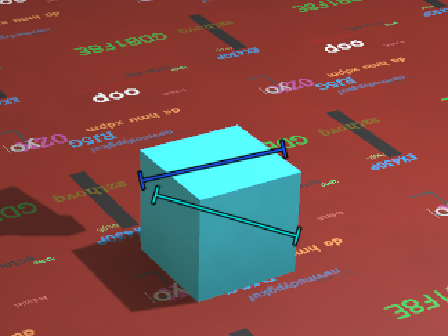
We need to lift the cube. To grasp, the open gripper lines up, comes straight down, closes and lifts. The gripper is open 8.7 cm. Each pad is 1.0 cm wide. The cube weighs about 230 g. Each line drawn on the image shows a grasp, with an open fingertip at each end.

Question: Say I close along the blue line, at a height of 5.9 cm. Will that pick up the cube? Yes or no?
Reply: Yes
